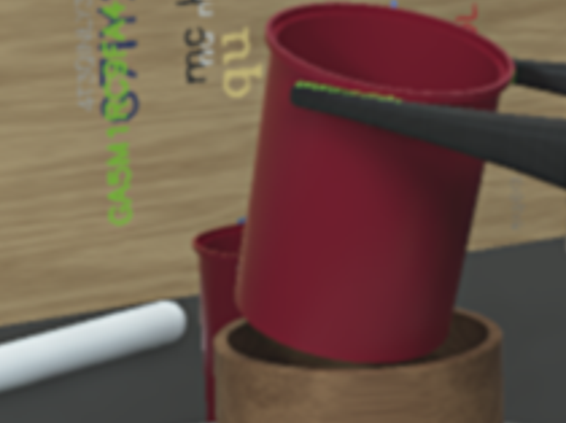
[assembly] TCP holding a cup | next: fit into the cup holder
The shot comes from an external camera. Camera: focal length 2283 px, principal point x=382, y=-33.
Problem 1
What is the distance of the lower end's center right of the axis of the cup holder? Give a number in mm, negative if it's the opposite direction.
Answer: -3
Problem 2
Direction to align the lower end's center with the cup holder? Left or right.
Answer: Right
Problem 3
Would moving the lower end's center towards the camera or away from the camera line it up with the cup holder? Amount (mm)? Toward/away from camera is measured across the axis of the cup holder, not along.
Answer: Can't tell exactly from this view: somewhere between 1 mm away and 11 mm away. I'd look again from closer, or from another side.
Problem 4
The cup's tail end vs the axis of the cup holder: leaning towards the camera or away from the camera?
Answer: Towards
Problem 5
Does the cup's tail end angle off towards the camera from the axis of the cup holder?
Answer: Yes
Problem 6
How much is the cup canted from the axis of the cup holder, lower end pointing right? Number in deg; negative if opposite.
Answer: -11
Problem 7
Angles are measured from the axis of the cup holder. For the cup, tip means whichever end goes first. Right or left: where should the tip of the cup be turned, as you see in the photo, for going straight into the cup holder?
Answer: right
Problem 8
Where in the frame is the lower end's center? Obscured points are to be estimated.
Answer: x=342, y=309
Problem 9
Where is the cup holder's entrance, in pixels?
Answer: x=358, y=334
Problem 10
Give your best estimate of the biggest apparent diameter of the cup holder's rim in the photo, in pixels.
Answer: 263 px
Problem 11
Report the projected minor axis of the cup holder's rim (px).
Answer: 66 px
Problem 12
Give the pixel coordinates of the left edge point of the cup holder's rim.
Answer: x=226, y=338
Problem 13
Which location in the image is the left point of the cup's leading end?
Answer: x=235, y=294
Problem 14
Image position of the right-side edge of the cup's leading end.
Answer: x=449, y=325
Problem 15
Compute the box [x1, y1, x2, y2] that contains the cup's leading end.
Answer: [235, 261, 449, 362]
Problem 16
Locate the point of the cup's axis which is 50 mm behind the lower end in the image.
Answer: x=382, y=89
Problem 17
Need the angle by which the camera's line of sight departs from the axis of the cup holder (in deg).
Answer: 76 degrees
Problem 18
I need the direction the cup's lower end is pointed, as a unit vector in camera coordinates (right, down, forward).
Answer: [-0.17, 0.94, 0.30]
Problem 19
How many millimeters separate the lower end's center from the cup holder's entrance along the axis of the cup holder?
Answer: 7 mm
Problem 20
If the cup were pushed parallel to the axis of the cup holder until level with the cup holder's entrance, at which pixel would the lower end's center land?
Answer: x=343, y=340
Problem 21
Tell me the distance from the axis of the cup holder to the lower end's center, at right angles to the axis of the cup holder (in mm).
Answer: 6 mm
